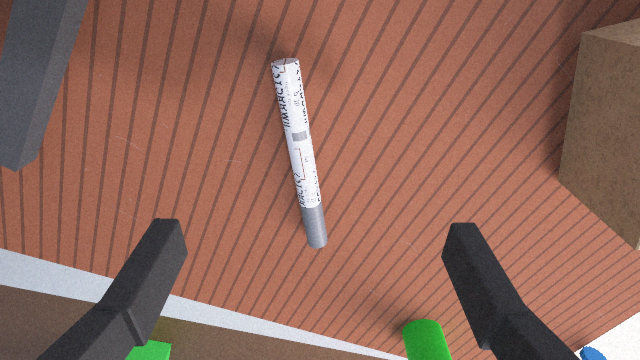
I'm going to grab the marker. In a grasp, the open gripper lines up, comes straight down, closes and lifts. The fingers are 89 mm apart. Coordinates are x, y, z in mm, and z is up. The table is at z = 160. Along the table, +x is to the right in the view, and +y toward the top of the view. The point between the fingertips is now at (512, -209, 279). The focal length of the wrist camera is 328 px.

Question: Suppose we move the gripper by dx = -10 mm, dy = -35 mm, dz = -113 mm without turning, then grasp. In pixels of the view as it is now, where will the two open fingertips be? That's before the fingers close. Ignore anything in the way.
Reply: (237, 162) and (367, 164)

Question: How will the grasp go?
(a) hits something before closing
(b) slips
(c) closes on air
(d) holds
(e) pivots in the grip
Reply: d
